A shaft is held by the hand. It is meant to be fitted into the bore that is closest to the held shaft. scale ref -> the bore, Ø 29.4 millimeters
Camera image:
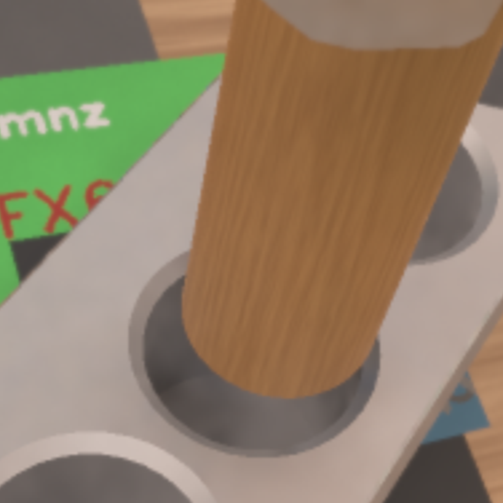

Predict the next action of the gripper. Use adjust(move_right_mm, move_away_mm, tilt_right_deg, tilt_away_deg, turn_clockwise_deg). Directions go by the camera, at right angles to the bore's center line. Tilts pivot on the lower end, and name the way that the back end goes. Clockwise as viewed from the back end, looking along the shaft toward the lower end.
adjust(-1.8, -0.3, 0, 1, 0)
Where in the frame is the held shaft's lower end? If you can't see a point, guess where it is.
(278, 318)
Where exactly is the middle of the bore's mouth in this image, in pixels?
(257, 342)
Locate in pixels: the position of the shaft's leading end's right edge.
(357, 340)
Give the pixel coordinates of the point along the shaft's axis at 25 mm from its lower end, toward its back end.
(311, 208)
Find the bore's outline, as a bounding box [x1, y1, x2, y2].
[143, 250, 365, 443]
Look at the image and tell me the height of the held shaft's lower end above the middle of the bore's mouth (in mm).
6.9
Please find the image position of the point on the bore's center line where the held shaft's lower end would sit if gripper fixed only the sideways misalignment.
(264, 316)
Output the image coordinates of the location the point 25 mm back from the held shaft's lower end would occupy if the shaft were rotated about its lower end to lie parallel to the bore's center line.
(311, 206)
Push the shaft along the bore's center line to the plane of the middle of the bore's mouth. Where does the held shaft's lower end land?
(270, 344)
